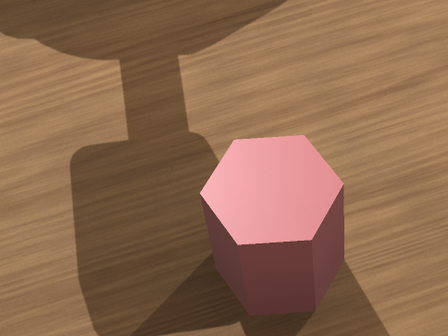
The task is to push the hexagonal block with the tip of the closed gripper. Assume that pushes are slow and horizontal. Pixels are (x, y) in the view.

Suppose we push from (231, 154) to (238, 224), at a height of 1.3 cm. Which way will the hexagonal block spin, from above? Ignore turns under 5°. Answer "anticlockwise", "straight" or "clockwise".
anticlockwise

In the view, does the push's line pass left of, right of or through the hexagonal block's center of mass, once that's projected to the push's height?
Left of it

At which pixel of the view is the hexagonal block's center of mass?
(276, 228)
